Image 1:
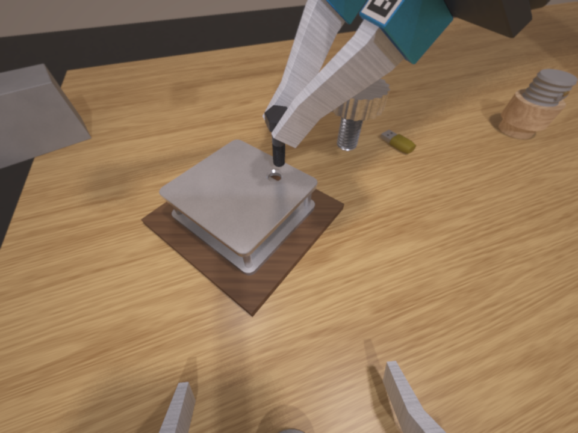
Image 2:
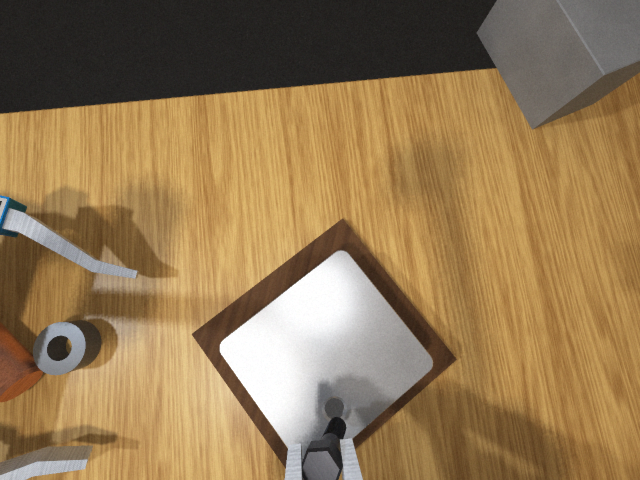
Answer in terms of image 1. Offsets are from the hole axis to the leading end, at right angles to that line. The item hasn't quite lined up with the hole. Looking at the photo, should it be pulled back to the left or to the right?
It should be pulled back to the left.
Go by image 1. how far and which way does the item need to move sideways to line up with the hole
3 mm left
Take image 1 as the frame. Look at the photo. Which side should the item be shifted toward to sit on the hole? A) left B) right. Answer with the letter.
A
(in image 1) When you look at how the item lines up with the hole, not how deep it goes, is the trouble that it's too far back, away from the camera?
Yes
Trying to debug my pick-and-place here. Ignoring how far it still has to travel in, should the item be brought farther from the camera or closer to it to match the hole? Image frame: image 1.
Closer
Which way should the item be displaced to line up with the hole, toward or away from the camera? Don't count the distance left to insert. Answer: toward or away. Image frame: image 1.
toward
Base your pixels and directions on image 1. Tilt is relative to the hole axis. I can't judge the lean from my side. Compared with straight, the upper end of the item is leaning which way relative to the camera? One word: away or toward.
toward
